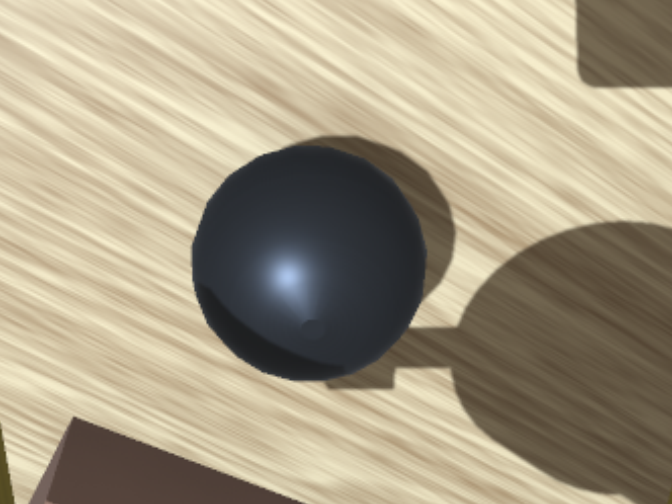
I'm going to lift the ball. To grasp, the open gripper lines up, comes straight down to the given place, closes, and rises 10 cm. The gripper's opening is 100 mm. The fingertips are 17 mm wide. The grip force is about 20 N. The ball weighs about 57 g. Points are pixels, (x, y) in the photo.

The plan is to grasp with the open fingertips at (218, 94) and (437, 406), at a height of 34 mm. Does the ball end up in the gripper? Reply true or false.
true
